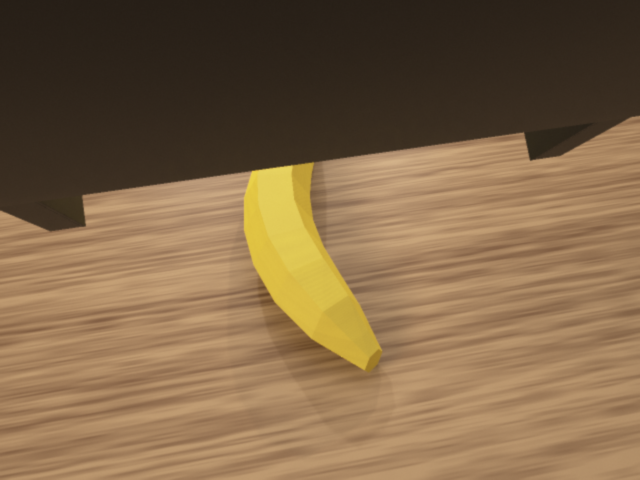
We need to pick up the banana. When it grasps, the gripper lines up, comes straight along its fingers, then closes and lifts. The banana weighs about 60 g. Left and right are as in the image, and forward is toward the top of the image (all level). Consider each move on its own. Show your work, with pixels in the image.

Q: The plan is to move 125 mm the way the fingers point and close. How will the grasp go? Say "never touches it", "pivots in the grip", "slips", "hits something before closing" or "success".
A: Open fingertips: (167, 248) and (402, 212)
Their height above the table: 11 mm
Way in: clear.
The fingers overlap it by 27 mm from their tips.
Width at the pads: 30 mm
Once gripped, the pads press on it about 5° from head-on.
Weight: about 60 g
Center of mass: (291, 225)
The pads can hold that.
Answer: success

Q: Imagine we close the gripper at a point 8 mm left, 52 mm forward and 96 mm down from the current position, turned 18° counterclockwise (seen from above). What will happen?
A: Open fingertips: (179, 328) and (407, 230)
Their height above the table: 10 mm
Way in: clear.
The fingers overlap it by 23 mm from their tips.
Width at the pads: 29 mm
Once gripped, the pads press on it about 5° from head-on.
Weight: about 60 g
Center of mass: (291, 225)
The pads can hold that.
Answer: It's held firmly, and lifts cleanly.

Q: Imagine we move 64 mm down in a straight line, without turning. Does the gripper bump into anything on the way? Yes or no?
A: Path of the gripper's tip: (310, 150) to (319, 327)
Height above the table: 107 mm to 43 mm
Nothing is in the way.
Answer: No

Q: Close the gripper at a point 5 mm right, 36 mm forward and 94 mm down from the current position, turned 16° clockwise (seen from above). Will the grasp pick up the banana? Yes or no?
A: Open fingertips: (202, 295) and (473, 308)
Their height above the table: 13 mm
Way in: clear.
The fingers overlap it by 13 mm from their tips.
They meet a corner or a slope.
That's too steep for friction to hold.
Answer: No

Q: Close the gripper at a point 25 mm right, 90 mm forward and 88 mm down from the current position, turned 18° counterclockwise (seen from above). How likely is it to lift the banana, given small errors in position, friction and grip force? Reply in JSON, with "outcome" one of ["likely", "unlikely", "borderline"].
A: Open fingertips: (274, 238) and (473, 159)
Their height above the table: 19 mm
Way in: a finger hits the banana at (293, 253).
Answer: {"outcome": "unlikely"}

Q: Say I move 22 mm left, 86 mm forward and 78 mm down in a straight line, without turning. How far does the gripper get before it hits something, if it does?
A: Path of the gripper's tip: (310, 150) to (269, 187)
Height above the table: 107 mm to 29 mm
Nothing is in the way.
Answer: All the way

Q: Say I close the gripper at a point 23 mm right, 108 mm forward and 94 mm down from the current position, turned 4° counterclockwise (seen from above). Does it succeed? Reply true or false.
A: Open fingertips: (262, 204) and (473, 162)
Their height above the table: 13 mm
Way in: a finger hits the banana at (269, 215).
Answer: false
